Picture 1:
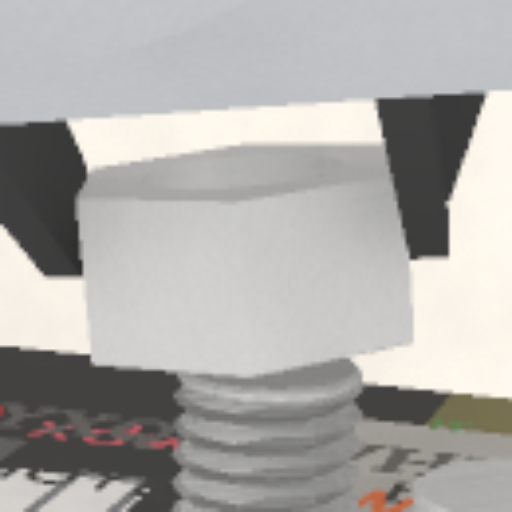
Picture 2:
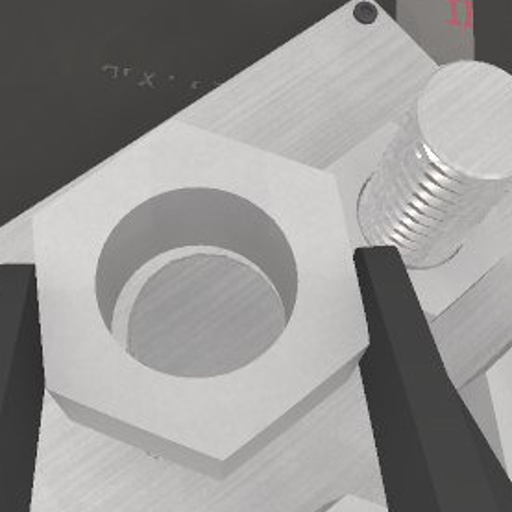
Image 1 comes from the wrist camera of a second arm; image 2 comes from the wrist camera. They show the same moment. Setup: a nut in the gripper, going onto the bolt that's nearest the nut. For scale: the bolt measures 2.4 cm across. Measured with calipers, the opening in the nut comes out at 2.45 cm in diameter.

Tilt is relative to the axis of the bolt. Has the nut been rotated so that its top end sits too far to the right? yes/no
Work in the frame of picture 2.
no
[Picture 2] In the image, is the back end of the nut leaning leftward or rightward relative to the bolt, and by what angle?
Leftward, 5°
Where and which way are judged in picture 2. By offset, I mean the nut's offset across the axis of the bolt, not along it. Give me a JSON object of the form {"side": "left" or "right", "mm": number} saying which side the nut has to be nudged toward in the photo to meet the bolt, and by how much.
{"side": "right", "mm": 1}
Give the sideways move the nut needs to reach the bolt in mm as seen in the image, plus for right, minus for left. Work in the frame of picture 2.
+1 mm
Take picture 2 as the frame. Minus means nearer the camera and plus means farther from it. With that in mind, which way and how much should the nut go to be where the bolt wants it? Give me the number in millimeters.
+2 mm
